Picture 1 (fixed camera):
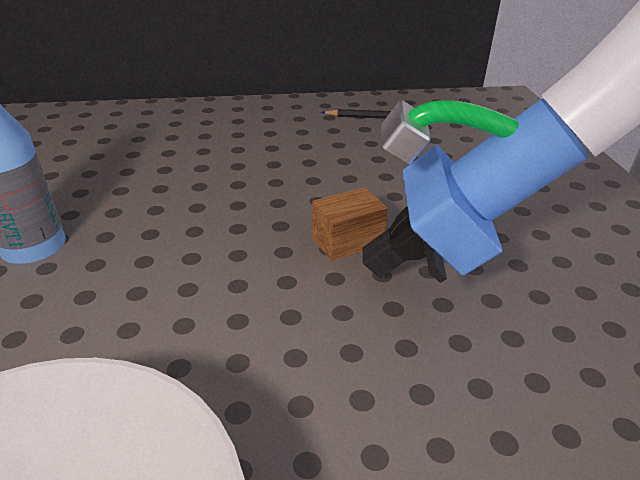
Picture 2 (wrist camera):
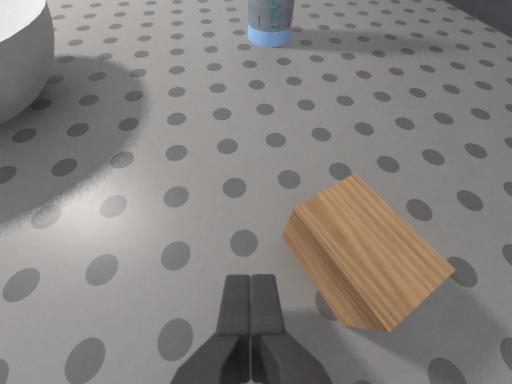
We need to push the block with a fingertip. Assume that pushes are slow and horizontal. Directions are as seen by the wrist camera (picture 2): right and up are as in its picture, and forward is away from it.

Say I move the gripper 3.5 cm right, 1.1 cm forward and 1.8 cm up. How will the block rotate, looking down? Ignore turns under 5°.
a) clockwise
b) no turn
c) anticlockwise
a

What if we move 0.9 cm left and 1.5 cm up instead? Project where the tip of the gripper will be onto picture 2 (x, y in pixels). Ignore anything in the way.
[229, 261]

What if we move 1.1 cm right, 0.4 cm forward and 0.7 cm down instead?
[274, 303]

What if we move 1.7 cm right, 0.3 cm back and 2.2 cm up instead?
[290, 245]

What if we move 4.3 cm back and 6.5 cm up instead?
[245, 107]

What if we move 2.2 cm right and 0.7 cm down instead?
[299, 309]
